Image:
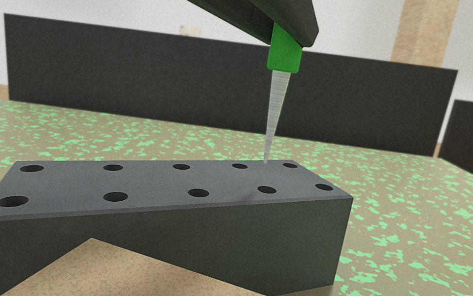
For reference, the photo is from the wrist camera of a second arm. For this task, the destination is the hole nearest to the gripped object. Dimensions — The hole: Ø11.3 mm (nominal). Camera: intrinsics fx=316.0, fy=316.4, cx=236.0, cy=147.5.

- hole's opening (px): x=266, y=189
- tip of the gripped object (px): x=264, y=163
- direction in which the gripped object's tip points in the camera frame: [-0.15, 0.95, 0.28]
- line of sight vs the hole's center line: 69°

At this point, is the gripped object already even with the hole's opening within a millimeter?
no
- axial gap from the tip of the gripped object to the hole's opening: 15.6 mm
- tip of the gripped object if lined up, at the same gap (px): x=270, y=164
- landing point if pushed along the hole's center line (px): x=260, y=188

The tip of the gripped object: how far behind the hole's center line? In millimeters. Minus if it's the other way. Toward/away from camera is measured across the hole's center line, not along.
0.6

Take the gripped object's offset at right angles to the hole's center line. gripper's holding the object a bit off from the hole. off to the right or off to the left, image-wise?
to the left

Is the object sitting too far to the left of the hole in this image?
Yes

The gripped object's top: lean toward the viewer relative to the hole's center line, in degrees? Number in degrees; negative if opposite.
1

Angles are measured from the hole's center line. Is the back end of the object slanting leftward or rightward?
It slants rightward.
